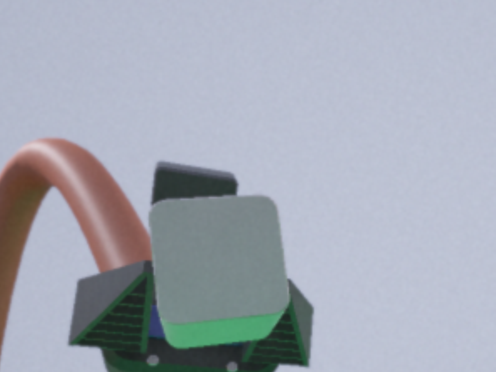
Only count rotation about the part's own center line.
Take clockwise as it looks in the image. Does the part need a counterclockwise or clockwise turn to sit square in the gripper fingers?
Clockwise

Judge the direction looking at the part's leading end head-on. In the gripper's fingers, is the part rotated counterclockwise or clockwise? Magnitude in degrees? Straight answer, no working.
Counterclockwise, 12.3°

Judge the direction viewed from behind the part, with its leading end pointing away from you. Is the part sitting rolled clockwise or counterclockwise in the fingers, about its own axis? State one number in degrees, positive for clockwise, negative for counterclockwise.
12.3

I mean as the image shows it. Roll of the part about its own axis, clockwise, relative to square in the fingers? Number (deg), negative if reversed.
-12.3
